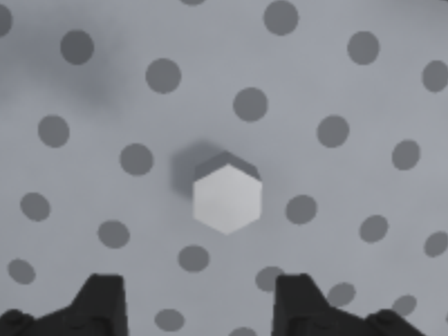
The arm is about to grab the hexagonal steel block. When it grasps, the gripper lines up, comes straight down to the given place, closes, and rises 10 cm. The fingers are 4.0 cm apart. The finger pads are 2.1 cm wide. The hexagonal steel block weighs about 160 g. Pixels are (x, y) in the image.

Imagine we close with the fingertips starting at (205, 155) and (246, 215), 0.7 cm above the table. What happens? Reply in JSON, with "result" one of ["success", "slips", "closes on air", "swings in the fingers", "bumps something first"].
{"result": "success"}
